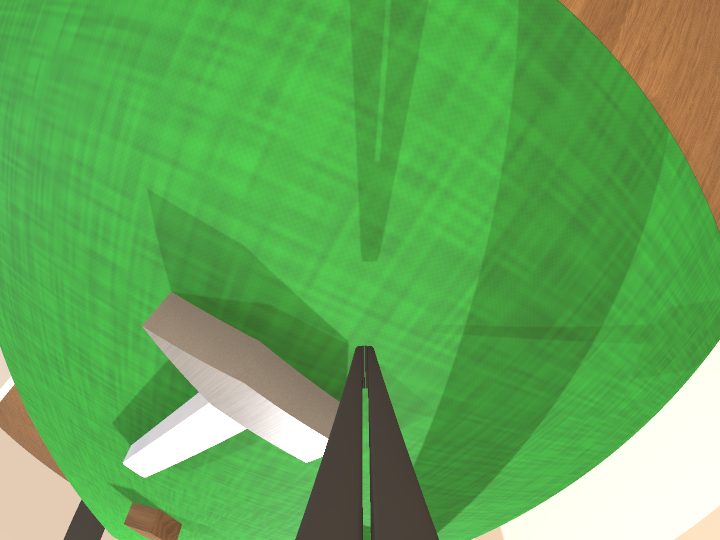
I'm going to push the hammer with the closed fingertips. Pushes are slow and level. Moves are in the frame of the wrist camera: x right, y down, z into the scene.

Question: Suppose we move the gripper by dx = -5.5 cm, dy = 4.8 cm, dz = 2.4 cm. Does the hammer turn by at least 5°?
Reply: Yes.

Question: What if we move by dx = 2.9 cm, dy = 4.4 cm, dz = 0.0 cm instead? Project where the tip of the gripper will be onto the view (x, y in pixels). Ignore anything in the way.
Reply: (432, 446)
